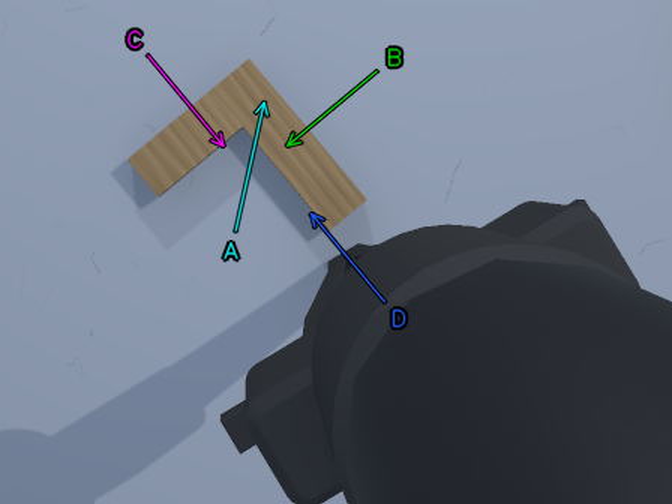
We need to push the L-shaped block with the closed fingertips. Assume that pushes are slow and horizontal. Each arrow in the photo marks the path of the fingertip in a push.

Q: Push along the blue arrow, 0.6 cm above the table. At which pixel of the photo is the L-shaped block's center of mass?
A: (250, 144)

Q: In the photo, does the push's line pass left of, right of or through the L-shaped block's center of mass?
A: Through it

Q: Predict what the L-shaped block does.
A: It slides along with almost no turn.
